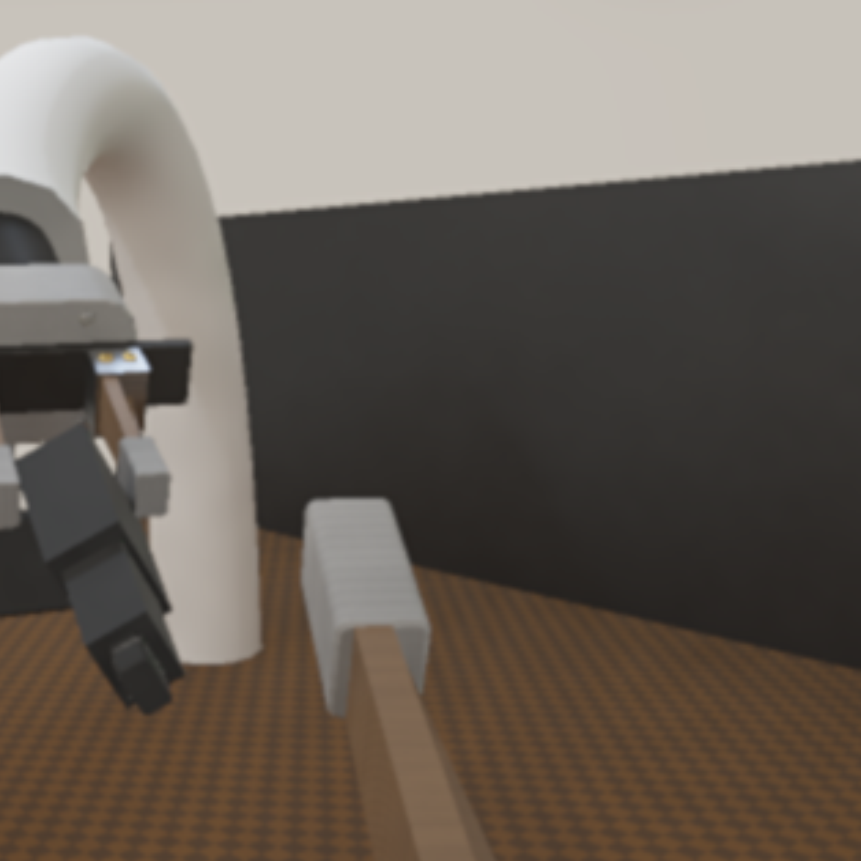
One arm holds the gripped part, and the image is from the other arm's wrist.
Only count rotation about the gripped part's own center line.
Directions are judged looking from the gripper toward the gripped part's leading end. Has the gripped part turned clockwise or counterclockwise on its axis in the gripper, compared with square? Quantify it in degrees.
Clockwise, 30 degrees

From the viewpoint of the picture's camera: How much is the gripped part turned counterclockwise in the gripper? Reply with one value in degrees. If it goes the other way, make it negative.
30

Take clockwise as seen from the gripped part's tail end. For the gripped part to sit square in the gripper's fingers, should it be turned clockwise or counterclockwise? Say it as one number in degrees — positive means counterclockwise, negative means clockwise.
30
